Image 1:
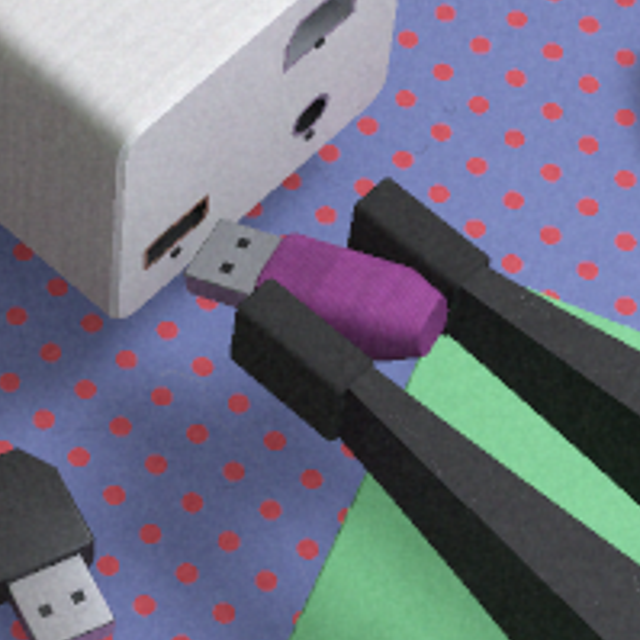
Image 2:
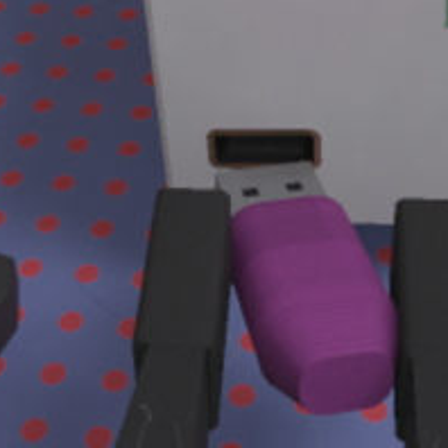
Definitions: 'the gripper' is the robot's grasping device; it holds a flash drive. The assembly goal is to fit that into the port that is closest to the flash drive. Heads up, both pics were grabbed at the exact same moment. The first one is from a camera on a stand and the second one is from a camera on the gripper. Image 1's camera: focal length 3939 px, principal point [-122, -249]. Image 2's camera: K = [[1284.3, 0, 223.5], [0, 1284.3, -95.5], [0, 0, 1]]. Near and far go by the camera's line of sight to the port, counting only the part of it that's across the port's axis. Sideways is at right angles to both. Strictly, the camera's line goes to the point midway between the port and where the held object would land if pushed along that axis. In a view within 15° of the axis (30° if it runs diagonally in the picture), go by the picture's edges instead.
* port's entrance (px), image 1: [176, 232]
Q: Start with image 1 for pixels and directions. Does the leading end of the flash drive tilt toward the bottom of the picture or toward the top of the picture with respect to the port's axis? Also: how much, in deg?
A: 21 degrees down
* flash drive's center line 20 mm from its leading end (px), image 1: [323, 292]
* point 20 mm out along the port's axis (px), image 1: [274, 314]
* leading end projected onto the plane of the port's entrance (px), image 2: [265, 150]
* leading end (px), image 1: [203, 255]
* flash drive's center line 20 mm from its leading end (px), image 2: [301, 275]
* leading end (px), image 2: [262, 182]
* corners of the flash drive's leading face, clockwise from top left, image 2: [214, 171], [310, 159], [310, 191], [215, 204]
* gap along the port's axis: 5.5 mm
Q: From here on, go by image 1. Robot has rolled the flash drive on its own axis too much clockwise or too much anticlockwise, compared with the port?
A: clockwise
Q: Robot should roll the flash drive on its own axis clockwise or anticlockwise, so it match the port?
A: anticlockwise
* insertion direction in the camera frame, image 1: [-0.69, -0.55, 0.46]
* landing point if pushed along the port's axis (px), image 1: [176, 233]
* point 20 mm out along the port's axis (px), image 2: [255, 274]
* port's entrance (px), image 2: [264, 149]
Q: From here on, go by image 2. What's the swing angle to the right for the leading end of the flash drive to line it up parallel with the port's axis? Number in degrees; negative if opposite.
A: 14
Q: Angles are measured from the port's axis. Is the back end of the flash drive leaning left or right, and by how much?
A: Right, 14°
